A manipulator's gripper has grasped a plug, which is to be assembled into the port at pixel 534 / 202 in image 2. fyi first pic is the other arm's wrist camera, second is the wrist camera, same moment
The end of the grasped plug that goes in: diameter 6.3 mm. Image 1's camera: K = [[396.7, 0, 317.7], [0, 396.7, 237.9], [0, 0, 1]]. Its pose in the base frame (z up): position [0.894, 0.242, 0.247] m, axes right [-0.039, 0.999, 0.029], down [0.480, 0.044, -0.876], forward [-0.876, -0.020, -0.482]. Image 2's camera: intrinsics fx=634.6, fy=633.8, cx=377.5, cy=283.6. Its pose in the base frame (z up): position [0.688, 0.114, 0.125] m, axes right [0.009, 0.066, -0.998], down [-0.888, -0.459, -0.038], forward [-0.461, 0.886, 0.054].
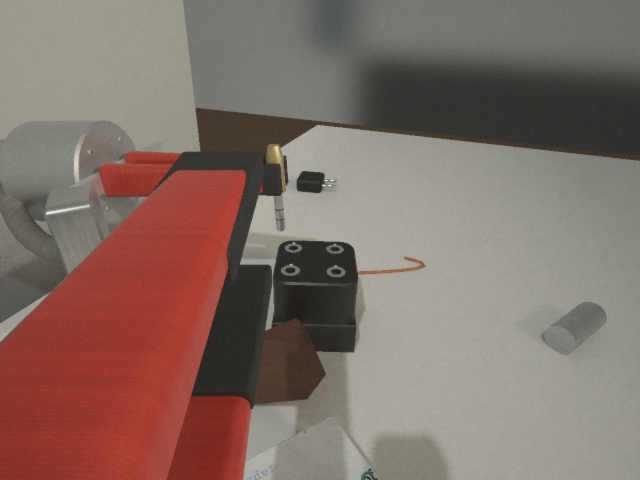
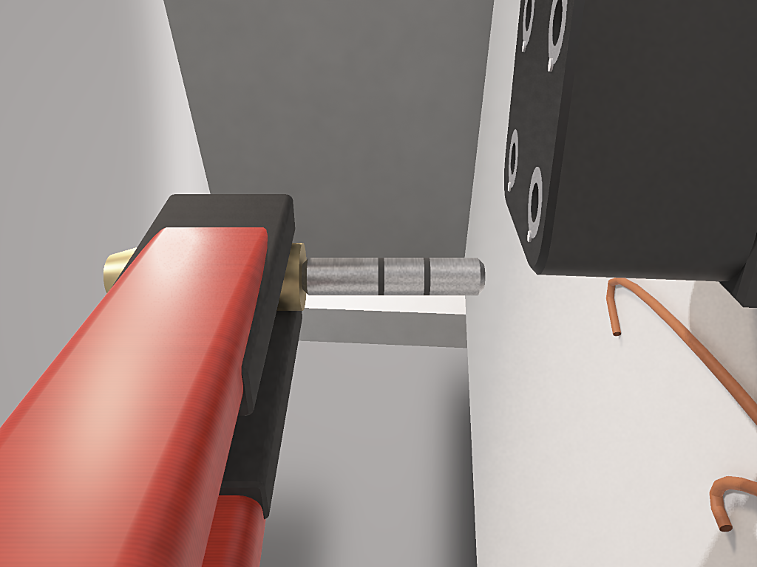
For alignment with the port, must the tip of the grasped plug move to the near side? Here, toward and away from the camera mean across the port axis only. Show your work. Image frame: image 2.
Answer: Image 2: tip at (483, 276), port at (534, 202)
Image 1: tip at (281, 230), port at (293, 247)
Let g be the gap along the axis, d the offset away from image 2's camera, and s the offset downward in image 2
s ≈ 12.8 mm
In image 2 it looks 7.6 mm out along the axis: 0.98 g + 0.18 d - 0.01 s = 7.6
In image 1 it looks -8.8 mm across the axis (right is positive): 0.95 d - 0.3 s = -8.8
Solving: g = 8.8 mm, d = -5.2 mm
So: No
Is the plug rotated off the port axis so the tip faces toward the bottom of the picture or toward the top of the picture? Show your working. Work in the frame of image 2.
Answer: Tip at (483, 276)
50 mm back along its center line: (183, 276)
If it were straight, that would be at (188, 265)
The difference has a component of 10.0 px toward the bottom of the picture
At about 5.9 px/mm, that's 10.0 / 5.9 = 1.7 mm
Its back end leans asin(1.7 / 50) = 2° that way, so its tip points toward the top of the picture
So: Up
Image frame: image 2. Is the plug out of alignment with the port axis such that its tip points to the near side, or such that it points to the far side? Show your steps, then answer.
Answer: If it were straight, the plug would be seen about 84° from end-on
It's seen about 81° from end-on
Its back end leans 84 - 81 = 3° to the near side, so its tip points to the far side
So: Far side
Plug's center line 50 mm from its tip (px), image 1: (275, 162)
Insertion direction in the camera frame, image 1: [-0.03, 0.88, 0.48]
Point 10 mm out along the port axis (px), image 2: (476, 200)
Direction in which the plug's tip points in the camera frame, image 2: [1.00, 0.00, 0.00]
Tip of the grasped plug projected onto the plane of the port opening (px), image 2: (536, 278)
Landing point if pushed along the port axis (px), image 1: (281, 240)
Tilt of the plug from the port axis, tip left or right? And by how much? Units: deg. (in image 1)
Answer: Right, 4 degrees
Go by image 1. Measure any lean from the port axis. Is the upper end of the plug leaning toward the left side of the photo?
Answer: Yes
